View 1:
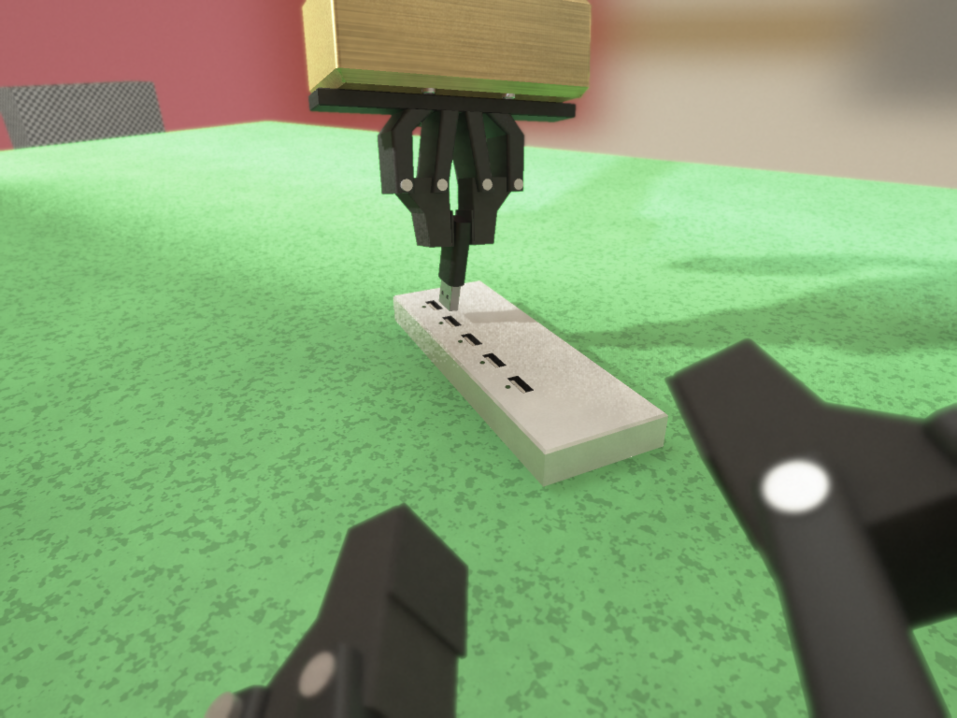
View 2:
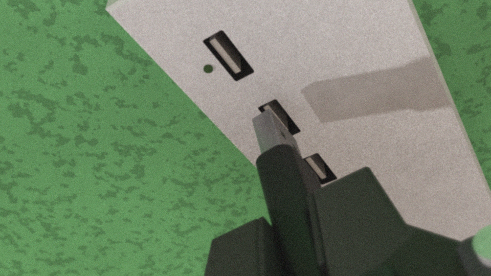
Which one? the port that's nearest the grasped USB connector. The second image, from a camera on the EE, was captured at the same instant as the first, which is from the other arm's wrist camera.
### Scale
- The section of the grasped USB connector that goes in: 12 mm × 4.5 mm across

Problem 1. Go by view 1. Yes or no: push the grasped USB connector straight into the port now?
No. Swing the grasped USB connector's tail end 8 deg left, pivoting on its tip. Move the grasped USB connector 1 mm right and 3 mm closer to the camera. Then guide it straight in.
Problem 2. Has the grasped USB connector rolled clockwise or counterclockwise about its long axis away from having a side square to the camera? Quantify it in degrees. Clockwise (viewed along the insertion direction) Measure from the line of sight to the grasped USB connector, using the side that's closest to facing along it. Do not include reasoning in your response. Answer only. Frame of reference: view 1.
Counterclockwise, 27 deg
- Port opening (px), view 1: (451, 321)
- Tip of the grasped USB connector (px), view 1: (448, 306)
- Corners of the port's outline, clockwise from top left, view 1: (441, 317), (451, 315), (462, 325), (452, 327)
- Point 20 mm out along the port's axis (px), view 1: (450, 279)
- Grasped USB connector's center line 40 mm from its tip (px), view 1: (458, 218)
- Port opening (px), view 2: (279, 119)
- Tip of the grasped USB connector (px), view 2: (274, 129)
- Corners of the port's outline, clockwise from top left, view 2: (257, 107), (275, 98), (301, 131), (283, 139)
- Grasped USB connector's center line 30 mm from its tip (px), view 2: (311, 244)
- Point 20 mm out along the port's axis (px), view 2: (288, 188)
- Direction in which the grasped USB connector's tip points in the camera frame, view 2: [-0.17, -0.67, 0.73]
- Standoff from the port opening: 6 mm
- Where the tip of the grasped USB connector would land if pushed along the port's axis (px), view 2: (272, 110)
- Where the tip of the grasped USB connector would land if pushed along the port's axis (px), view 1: (448, 318)
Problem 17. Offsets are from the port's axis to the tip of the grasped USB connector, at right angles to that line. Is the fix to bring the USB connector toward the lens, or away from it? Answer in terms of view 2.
Away from the lens, 3 mm.
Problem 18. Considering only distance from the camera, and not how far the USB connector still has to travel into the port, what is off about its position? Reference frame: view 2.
It is too close to the camera
